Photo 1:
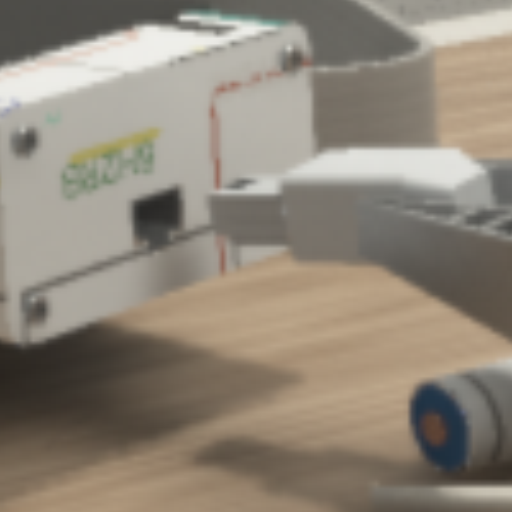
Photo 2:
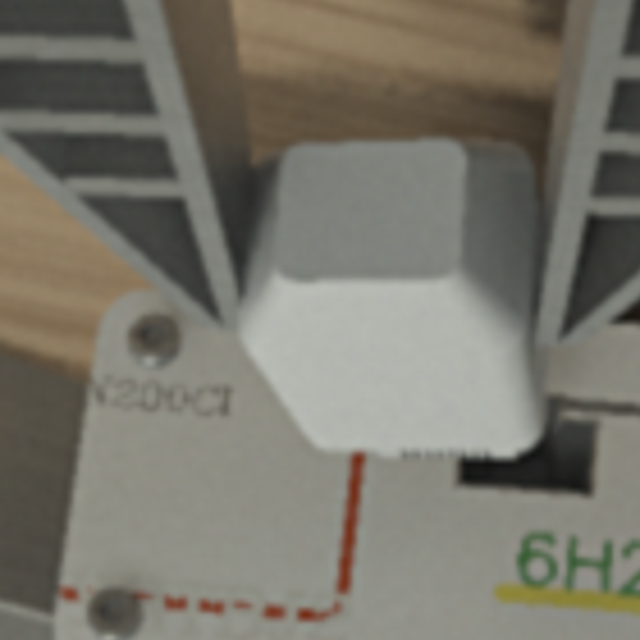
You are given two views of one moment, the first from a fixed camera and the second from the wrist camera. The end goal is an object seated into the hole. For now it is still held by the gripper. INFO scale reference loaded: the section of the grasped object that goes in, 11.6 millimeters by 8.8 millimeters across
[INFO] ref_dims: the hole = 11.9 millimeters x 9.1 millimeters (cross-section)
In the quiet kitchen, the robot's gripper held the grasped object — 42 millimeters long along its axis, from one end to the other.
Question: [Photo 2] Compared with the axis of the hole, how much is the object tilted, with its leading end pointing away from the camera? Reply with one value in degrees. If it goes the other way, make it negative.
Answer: 7
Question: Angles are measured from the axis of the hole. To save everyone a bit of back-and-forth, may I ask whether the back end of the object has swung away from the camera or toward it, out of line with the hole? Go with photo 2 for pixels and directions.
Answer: Toward
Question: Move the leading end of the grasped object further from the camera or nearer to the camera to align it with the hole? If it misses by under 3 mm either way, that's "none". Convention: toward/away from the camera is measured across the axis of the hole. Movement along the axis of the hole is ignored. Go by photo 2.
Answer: none
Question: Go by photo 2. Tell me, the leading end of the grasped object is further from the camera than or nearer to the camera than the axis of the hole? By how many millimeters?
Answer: nearer, 1.3 mm
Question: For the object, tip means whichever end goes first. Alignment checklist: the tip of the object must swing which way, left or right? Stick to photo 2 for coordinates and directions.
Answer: left
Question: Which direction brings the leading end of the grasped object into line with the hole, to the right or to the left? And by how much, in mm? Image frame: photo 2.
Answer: right, 7.1 mm
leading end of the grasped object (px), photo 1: (228, 206)
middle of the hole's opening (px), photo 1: (157, 215)
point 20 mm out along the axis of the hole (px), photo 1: (259, 235)
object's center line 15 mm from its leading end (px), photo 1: (312, 206)
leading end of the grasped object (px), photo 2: (449, 420)
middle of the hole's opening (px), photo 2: (527, 453)
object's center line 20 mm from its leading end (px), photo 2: (418, 339)
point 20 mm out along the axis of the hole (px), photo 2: (544, 353)
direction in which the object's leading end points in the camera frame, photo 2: [0.19, 0.11, 0.98]
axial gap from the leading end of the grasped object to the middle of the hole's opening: 8.6 mm
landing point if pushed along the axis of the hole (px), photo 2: (447, 459)
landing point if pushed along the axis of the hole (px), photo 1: (185, 198)
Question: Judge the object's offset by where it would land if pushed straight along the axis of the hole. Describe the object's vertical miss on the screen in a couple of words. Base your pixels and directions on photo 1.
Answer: Too far up
